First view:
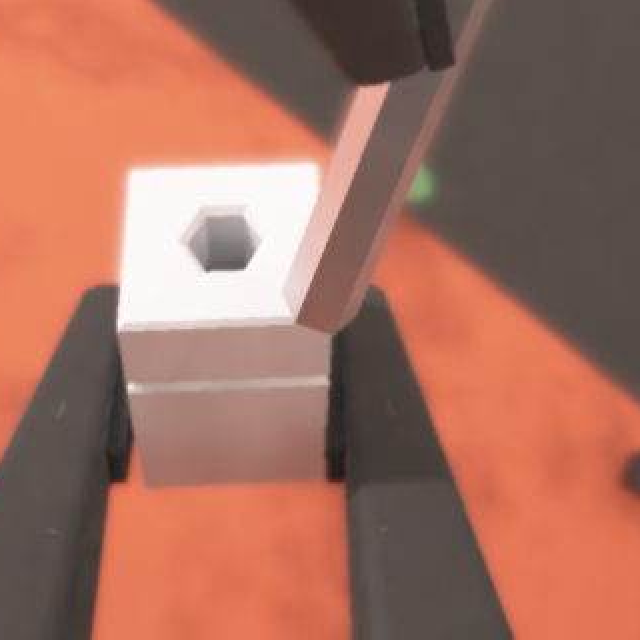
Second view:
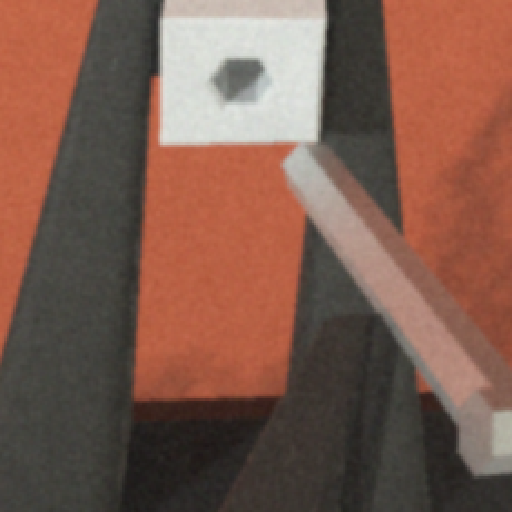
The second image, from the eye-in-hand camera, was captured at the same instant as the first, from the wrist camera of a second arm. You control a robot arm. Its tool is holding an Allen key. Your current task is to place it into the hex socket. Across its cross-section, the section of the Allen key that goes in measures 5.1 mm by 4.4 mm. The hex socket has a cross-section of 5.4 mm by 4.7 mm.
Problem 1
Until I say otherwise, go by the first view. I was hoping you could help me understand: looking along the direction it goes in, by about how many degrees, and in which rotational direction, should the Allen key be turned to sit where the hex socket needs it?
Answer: 13° counterclockwise
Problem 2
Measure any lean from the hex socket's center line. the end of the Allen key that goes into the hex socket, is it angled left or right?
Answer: left
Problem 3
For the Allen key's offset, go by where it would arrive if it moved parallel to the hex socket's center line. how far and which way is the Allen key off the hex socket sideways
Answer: 6.2 mm right
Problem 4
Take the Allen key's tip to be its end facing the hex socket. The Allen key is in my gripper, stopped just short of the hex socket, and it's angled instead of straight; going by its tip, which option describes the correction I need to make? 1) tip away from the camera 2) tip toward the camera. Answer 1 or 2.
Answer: 1
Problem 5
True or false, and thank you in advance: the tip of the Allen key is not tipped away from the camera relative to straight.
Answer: True
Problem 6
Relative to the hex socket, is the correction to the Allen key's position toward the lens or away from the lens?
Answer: Away from the lens
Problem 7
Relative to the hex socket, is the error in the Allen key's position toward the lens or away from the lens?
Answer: Toward the lens
